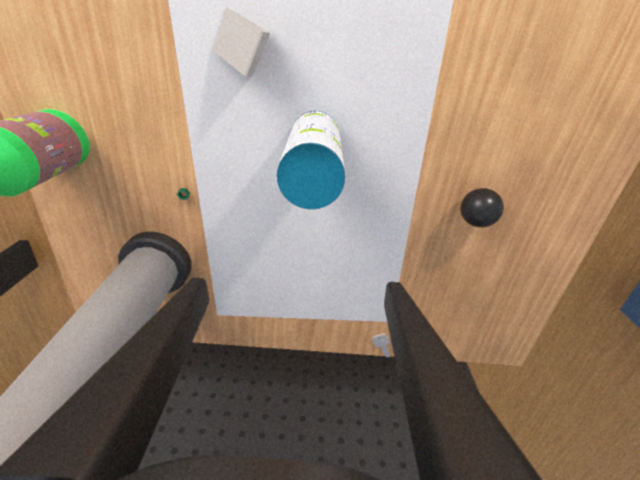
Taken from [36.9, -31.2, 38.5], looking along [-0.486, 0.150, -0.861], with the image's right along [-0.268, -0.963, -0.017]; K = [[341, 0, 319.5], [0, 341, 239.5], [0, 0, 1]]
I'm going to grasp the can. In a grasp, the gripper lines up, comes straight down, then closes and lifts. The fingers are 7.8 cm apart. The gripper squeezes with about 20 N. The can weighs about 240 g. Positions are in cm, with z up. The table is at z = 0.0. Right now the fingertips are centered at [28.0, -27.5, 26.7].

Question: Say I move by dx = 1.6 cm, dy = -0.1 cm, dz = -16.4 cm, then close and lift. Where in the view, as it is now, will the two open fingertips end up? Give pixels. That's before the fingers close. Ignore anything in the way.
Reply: [260, 149] and [353, 150]

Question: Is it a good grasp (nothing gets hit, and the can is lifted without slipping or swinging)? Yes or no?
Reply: Yes

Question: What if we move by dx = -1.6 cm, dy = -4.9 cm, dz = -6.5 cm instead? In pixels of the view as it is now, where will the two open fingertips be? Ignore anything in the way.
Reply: [324, 226] and [453, 228]

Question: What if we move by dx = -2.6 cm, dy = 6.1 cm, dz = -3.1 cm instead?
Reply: [146, 311] and [280, 314]
